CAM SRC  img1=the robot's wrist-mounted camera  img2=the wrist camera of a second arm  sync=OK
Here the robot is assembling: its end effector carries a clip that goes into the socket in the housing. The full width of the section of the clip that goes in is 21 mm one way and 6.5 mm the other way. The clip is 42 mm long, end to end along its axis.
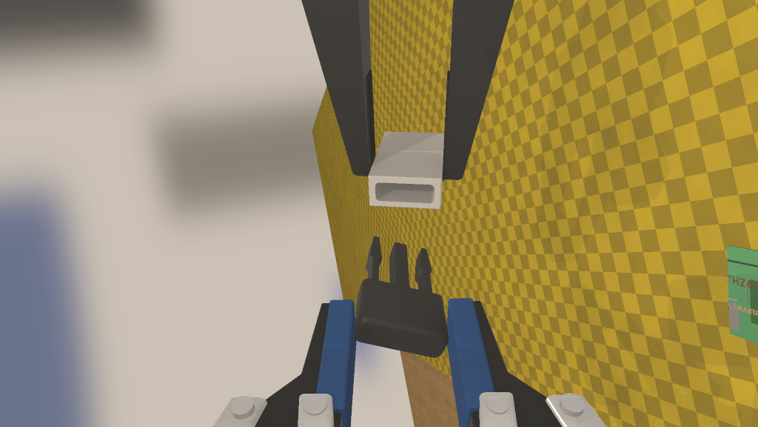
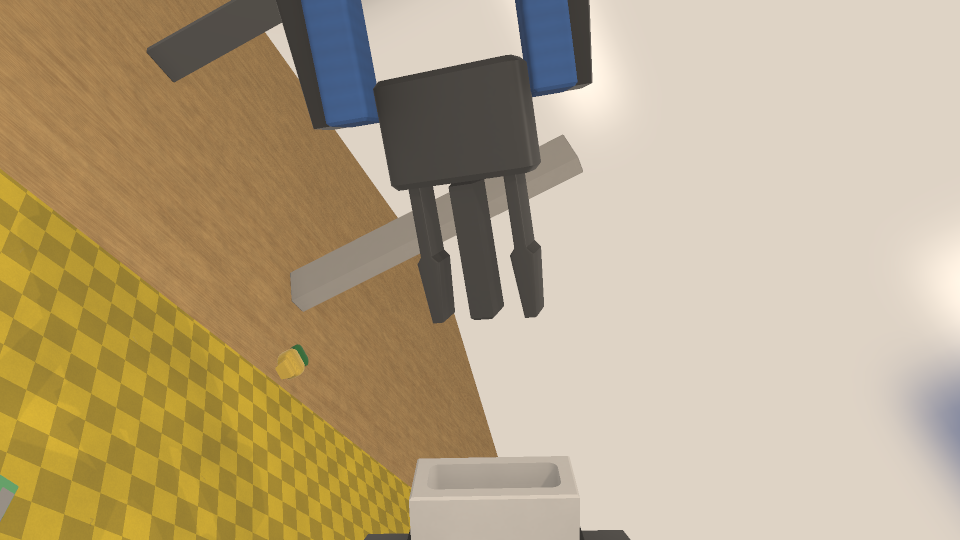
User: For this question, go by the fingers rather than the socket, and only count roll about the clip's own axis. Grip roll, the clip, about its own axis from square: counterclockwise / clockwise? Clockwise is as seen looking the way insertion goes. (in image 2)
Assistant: clockwise
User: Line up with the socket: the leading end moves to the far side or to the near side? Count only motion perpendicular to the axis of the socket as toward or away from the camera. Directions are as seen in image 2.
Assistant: near side
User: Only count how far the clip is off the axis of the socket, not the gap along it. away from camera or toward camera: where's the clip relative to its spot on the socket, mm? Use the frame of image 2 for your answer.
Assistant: away from camera, 8 mm
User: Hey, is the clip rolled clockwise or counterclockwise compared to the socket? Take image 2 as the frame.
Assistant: clockwise
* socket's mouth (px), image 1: [404, 192]
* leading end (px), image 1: [397, 250]
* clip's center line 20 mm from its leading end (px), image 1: [399, 287]
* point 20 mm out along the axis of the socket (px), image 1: [398, 219]
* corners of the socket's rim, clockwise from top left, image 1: [375, 182], [434, 184], [433, 203], [375, 200]
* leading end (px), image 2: [488, 314]
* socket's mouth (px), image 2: [493, 475]
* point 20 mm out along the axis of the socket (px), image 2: [491, 365]
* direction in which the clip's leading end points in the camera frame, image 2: [0.16, 0.97, 0.21]
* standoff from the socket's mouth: 26 mm
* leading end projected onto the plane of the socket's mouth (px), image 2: [491, 451]
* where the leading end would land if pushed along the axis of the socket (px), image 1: [405, 211]
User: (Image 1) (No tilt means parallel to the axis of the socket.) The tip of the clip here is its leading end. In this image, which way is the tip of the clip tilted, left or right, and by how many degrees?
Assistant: Left, 8 degrees
